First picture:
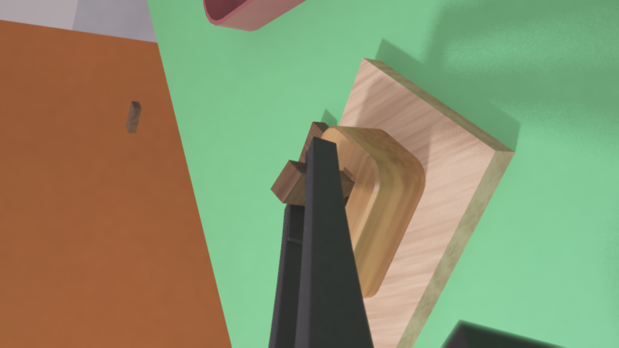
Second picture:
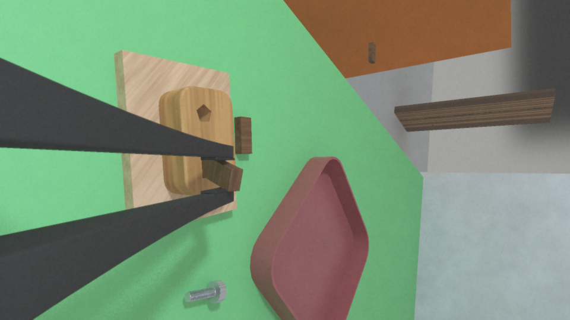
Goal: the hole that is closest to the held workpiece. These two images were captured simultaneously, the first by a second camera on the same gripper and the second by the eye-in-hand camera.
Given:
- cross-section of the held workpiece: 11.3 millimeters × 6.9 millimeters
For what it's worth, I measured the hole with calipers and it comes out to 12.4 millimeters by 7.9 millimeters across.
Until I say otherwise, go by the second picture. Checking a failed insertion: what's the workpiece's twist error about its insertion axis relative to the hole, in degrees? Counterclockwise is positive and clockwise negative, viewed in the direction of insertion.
-4.2°
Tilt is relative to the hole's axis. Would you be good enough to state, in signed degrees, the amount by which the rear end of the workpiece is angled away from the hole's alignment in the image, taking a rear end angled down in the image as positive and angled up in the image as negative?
+15.2°
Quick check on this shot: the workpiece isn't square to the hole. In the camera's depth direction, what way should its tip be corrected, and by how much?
Toward the camera, 10.9°
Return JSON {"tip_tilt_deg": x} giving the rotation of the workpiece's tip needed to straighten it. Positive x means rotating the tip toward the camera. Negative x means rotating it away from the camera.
{"tip_tilt_deg": 10.9}
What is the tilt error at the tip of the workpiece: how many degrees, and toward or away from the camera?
10.9° away from the camera
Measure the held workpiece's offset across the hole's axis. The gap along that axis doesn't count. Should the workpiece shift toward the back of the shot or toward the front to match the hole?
Toward the back
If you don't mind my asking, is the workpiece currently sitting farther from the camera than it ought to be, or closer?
closer
